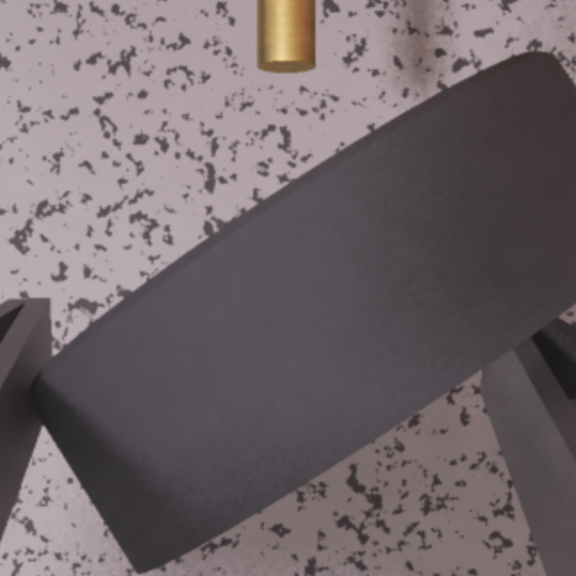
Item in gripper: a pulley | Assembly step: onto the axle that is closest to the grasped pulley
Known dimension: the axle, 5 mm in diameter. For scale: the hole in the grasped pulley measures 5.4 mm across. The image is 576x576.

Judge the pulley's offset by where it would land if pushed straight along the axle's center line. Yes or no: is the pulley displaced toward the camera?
Yes

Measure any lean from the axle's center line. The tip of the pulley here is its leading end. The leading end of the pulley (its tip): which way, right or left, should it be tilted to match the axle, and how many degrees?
Right, 33°

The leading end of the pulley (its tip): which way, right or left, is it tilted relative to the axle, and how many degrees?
Left, 33°
